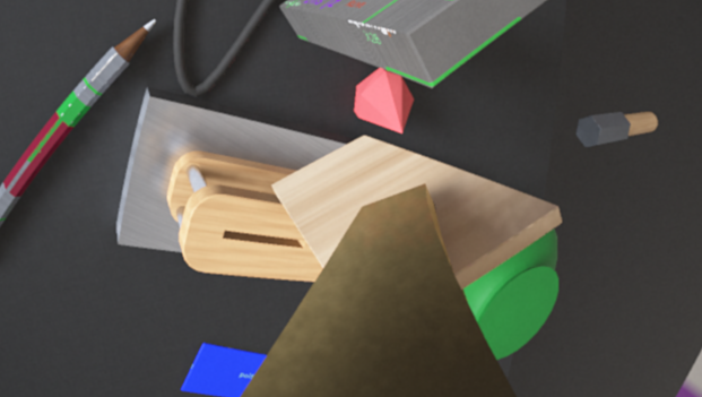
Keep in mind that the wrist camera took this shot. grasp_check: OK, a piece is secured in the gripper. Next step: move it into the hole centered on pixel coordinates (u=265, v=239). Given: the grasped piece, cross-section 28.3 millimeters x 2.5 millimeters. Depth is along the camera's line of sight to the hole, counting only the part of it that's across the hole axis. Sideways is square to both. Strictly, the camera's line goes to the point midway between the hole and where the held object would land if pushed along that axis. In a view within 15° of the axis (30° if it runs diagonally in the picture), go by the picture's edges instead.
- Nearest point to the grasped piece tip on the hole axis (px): [284, 268]

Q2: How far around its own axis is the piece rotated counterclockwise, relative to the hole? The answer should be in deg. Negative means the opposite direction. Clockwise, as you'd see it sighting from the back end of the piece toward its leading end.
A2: 43

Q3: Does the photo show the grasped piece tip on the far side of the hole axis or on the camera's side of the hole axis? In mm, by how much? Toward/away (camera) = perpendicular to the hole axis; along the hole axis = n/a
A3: Camera's side, 20 mm

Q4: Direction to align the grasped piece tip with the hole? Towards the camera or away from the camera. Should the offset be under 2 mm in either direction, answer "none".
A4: Away

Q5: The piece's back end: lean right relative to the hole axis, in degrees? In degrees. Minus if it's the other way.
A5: -1

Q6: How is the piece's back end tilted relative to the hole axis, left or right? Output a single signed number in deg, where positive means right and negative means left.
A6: -1

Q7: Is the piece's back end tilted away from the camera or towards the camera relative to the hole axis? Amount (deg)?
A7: Towards, 16 deg

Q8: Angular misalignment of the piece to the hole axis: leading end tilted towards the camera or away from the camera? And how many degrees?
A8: Away, 16 deg
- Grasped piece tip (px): [320, 163]
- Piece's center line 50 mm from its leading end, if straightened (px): [425, 258]
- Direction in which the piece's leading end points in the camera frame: [-0.36, -0.24, 0.90]
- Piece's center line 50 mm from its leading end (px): [386, 211]
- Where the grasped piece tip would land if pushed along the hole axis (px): [297, 143]

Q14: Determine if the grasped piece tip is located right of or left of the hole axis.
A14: Right

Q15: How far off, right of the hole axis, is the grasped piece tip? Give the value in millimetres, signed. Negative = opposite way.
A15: 26
